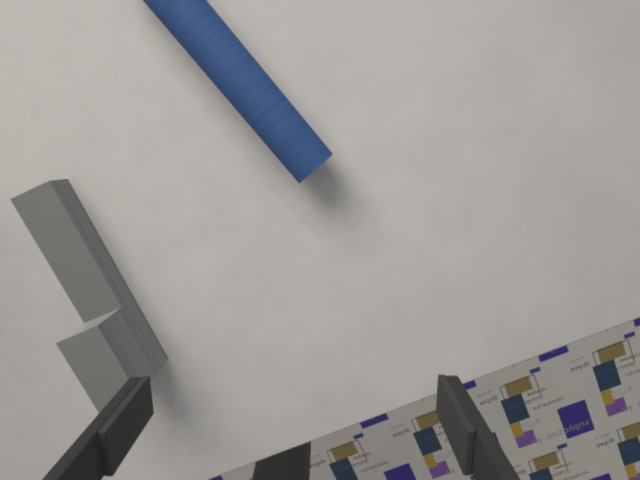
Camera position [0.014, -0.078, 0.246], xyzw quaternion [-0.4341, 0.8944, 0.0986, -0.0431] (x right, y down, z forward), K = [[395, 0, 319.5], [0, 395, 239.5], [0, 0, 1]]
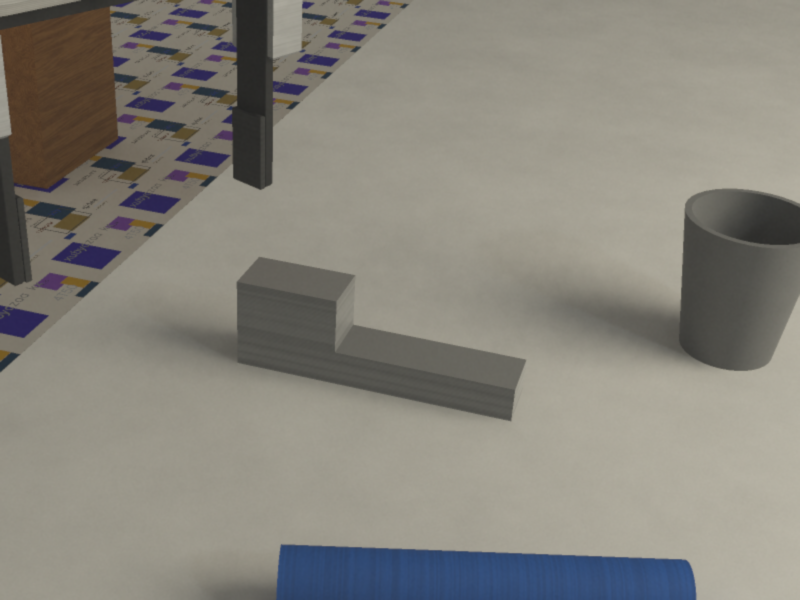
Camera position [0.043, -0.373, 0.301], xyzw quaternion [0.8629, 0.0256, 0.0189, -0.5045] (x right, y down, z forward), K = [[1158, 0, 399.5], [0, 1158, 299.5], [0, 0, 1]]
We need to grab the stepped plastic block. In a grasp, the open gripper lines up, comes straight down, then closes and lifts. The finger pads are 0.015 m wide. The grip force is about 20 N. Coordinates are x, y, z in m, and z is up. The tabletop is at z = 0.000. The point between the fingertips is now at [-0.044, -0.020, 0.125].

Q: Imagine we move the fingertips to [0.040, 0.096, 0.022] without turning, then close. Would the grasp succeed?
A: No

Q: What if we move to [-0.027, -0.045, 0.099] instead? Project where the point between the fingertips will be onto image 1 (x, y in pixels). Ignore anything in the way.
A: [321, 289]
